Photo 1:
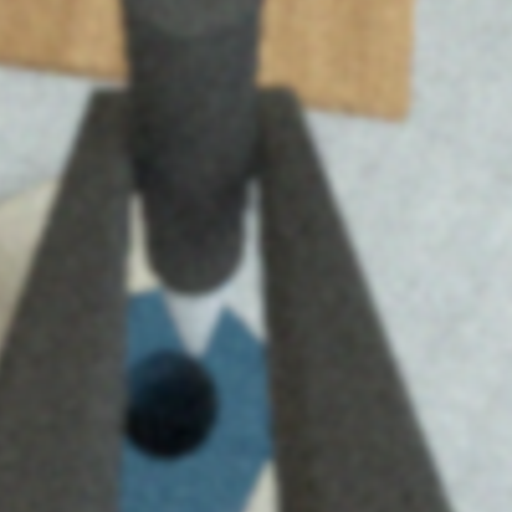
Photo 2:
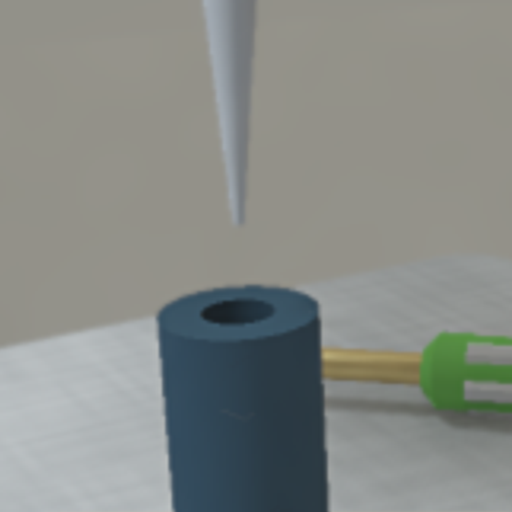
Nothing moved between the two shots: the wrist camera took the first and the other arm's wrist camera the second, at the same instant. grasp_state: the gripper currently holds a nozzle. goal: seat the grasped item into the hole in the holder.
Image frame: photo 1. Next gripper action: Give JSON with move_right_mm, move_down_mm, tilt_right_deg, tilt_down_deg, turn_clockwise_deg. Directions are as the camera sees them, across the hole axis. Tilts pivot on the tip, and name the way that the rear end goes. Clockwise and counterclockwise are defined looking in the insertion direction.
{"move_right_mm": -2.2, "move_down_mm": 2.5, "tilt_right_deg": 3, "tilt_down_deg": 0, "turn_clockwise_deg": 0}

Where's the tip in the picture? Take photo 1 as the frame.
(195, 346)

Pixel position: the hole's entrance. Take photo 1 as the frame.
(167, 404)

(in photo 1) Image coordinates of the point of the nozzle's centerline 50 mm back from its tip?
(193, 178)

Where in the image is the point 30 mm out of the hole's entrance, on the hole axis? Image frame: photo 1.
(180, 329)

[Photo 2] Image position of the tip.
(238, 224)

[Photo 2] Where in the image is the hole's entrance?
(238, 311)

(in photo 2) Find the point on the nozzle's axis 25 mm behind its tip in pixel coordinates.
(231, 37)

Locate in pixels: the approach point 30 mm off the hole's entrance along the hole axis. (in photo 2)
(224, 99)

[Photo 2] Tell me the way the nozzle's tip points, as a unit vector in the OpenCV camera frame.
[0.04, 0.94, 0.33]

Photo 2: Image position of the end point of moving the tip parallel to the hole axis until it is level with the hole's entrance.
(244, 318)

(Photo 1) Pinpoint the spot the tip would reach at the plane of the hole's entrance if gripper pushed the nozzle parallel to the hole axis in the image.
(188, 378)
